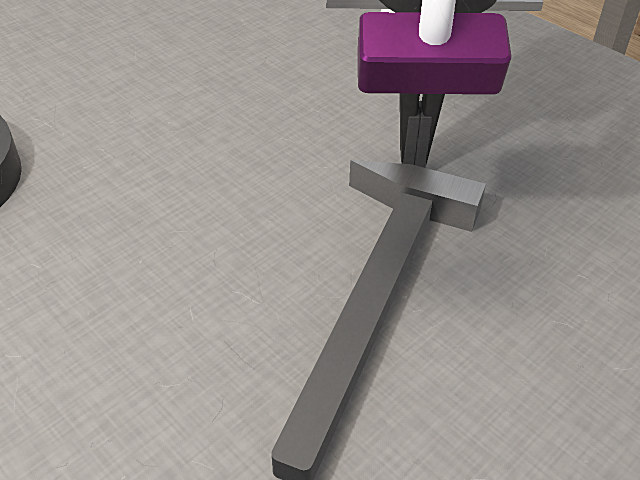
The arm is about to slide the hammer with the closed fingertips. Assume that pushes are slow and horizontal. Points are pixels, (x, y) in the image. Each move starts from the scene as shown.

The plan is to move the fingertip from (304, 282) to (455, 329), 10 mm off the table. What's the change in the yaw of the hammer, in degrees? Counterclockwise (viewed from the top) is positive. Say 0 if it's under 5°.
37

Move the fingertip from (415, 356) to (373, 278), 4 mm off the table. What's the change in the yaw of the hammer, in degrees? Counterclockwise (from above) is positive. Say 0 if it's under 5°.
-19

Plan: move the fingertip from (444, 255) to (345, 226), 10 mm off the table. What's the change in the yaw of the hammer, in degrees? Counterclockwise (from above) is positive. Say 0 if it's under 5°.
-50

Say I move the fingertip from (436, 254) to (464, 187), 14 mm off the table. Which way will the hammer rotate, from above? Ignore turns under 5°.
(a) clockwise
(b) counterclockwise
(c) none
b

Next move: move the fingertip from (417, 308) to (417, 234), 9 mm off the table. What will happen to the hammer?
It slides, and turns clockwise by about 15° (seen from above).

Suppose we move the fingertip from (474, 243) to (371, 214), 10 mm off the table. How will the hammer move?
It slides, and turns clockwise by about 45° (seen from above).

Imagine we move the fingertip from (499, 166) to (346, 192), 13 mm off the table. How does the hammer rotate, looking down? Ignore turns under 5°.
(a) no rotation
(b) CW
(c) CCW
c

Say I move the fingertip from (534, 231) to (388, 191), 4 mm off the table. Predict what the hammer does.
It slides, and turns counterclockwise by about 35° (seen from above).

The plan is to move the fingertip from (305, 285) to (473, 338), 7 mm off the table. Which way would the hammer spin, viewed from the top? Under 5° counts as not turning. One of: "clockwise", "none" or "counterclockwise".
counterclockwise
